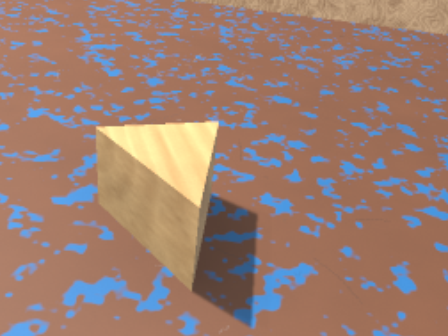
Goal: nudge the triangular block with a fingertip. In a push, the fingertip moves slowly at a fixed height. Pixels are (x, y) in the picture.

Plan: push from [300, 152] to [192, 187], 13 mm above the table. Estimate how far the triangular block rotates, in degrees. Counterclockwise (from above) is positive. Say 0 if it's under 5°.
41
